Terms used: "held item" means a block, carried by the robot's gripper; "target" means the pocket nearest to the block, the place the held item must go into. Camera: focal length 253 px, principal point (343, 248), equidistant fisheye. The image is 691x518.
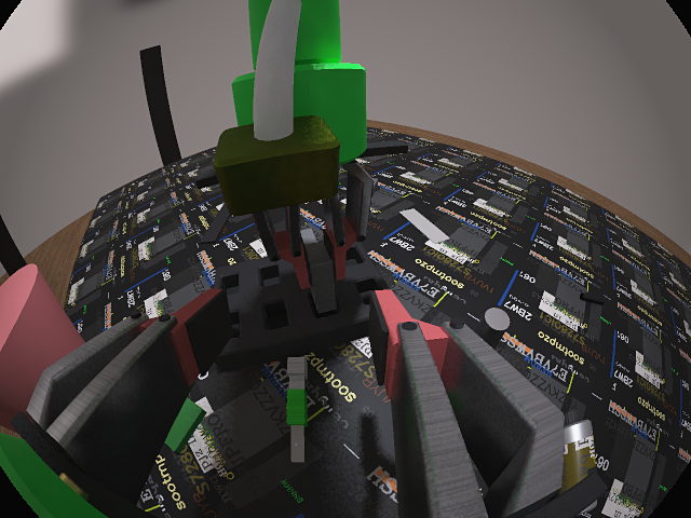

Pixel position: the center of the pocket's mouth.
(323, 302)
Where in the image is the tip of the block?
(323, 300)
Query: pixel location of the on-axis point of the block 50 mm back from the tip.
(317, 258)
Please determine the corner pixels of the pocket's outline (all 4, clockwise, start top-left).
(309, 293), (329, 287), (339, 311), (316, 317)
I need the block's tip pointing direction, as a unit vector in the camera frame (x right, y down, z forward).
[0.04, 0.79, 0.62]
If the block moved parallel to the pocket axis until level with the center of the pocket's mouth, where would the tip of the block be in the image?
(323, 300)
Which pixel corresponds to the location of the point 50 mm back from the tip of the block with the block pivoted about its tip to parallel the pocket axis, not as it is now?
(317, 258)
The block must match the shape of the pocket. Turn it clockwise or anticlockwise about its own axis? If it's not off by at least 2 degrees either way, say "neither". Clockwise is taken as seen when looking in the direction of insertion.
neither
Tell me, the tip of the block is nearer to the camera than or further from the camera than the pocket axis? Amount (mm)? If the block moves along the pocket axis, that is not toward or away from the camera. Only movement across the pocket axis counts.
further, 1 mm
